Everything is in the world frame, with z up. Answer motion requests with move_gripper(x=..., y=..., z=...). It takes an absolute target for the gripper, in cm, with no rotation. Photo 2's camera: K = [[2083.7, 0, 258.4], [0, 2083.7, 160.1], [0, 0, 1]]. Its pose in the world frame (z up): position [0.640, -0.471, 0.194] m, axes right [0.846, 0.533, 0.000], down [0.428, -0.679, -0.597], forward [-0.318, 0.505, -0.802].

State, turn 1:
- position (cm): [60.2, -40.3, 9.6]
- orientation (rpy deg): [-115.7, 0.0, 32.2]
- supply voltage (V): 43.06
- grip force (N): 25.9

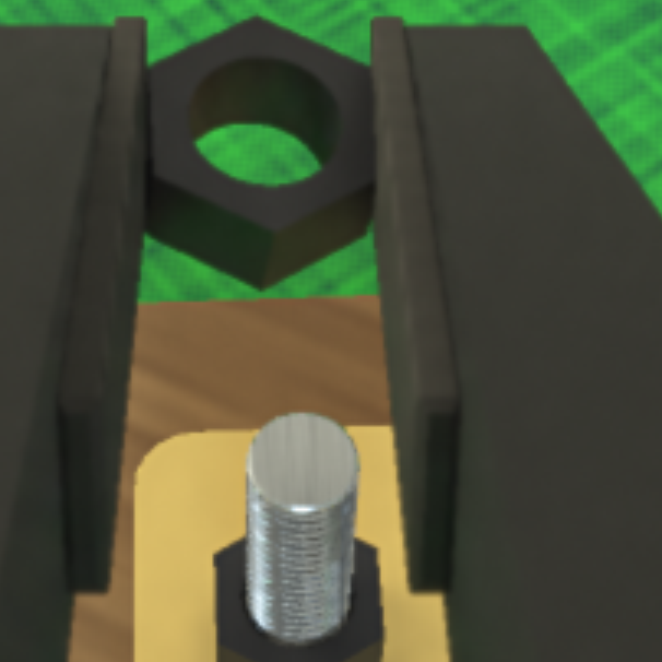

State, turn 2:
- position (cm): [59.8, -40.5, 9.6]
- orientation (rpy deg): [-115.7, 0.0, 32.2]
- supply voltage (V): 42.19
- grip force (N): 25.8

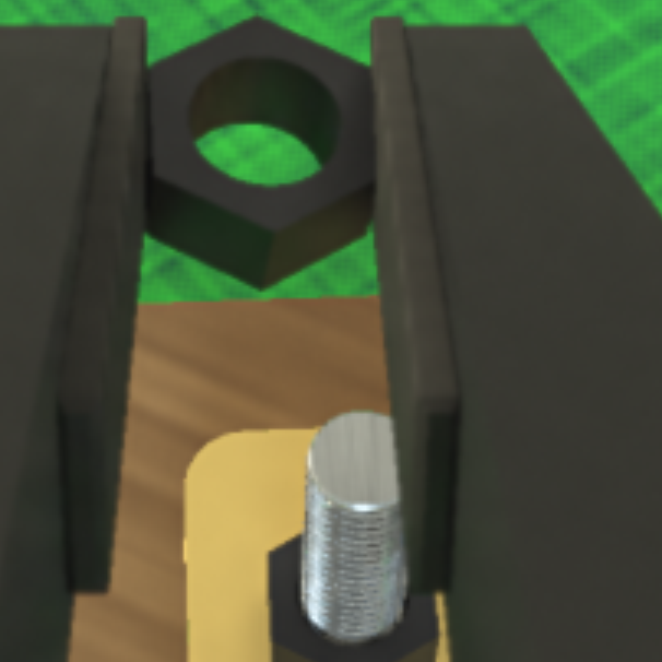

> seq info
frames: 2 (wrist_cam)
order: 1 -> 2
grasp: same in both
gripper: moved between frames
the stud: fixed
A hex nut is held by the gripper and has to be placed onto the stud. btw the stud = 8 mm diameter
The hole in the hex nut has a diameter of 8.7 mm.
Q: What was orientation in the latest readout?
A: [-115.7, 0.0, 32.2]
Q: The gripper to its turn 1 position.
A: move_gripper(x=60.2, y=-40.3, z=9.6)
